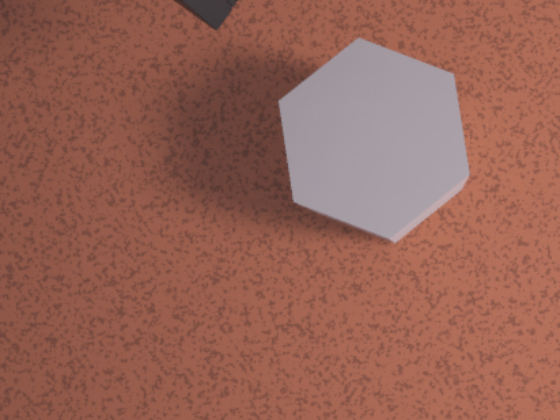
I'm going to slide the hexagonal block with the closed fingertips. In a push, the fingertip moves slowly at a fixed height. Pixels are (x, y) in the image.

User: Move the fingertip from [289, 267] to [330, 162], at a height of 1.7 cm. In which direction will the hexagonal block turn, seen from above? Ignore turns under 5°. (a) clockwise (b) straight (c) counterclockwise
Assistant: a

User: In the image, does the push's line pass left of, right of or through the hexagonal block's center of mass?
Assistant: Left of it

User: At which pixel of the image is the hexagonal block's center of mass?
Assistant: [378, 149]
